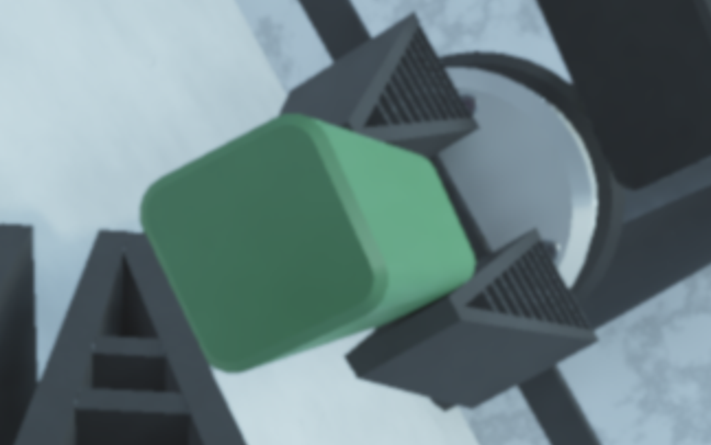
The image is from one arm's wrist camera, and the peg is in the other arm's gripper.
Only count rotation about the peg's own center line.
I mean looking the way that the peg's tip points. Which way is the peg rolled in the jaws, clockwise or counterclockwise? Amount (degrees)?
counterclockwise, 5°
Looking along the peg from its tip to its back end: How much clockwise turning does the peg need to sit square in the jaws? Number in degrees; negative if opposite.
-5
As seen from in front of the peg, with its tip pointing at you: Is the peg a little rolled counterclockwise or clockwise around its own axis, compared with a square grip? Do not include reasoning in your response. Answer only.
clockwise
